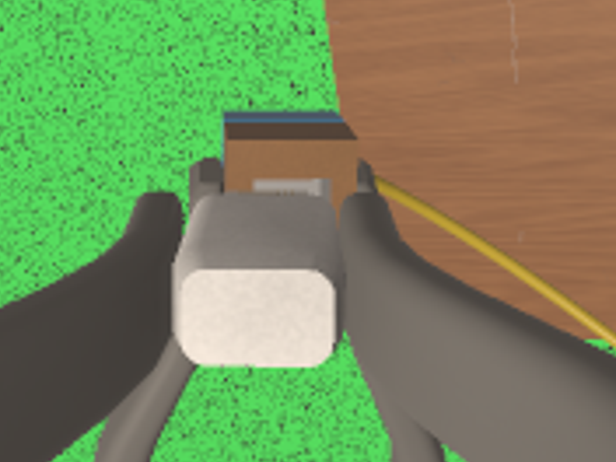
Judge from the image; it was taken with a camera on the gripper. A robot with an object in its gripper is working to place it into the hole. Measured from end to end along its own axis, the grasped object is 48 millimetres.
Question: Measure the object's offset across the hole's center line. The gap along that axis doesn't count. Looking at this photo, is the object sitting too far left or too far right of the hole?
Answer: It's sitting too far left.
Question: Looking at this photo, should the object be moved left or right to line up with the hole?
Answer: It should be moved right.
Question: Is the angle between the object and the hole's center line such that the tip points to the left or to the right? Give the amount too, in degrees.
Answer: Right, 5°
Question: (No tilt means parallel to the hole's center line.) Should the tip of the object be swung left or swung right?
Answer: It should be swung left.
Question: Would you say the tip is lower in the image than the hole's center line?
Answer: No
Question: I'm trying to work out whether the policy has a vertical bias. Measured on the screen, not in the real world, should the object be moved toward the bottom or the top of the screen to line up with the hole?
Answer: Bottom
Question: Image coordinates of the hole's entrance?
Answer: (292, 201)
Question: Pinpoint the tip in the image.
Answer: (266, 213)
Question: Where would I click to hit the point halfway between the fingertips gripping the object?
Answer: (261, 239)
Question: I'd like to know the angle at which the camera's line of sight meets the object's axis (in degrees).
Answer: 13°
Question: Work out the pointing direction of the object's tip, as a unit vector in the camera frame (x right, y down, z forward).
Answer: [0.02, -0.25, 0.97]
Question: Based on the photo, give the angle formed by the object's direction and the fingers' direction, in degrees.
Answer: 3°
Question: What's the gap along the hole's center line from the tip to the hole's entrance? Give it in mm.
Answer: Hard to tell when looking along the axis: roughly 8 to 28 mm. A side view would help.
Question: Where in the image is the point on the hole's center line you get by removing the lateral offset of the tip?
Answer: (301, 227)
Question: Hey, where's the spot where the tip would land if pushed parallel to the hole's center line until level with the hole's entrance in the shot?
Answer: (260, 189)
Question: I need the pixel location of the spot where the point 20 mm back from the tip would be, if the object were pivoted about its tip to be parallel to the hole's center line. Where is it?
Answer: (277, 252)
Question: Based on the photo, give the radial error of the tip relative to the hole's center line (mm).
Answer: 5.4 mm
